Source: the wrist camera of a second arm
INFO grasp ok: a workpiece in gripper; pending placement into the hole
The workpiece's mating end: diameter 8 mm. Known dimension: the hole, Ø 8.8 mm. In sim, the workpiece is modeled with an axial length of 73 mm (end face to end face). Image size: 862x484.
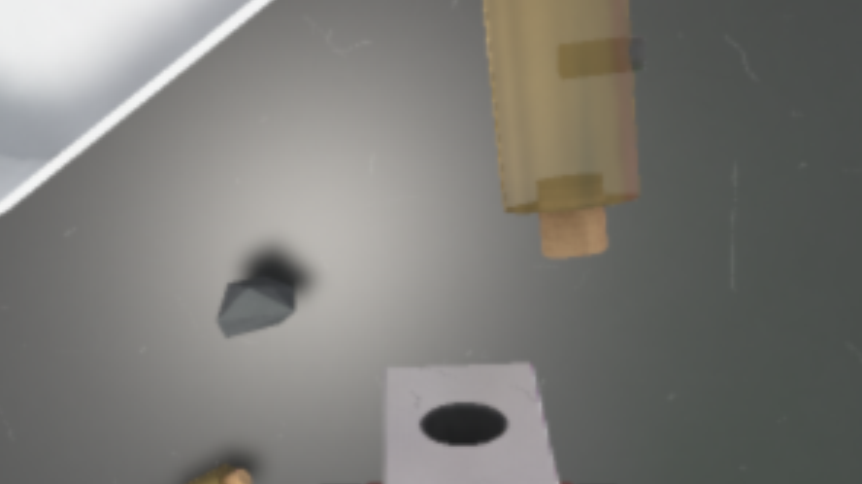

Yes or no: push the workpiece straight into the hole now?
No. Tilt the workpiece's back end 7° right and 14° to the near side, pivoting on its leading end. Shift the workpiece 12.5 mm left and 26.6 mm to the near side. Then push it straight in.
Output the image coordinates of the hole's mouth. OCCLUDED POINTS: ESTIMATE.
(463,423)
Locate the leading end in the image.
(574,252)
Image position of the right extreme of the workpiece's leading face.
(607,248)
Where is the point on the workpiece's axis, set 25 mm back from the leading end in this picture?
(557,31)
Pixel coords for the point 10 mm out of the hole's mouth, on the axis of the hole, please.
(462,340)
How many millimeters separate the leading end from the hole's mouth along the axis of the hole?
9.1 mm
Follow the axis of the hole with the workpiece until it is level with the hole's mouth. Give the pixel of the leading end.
(571,321)
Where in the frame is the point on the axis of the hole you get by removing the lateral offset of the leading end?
(462,348)
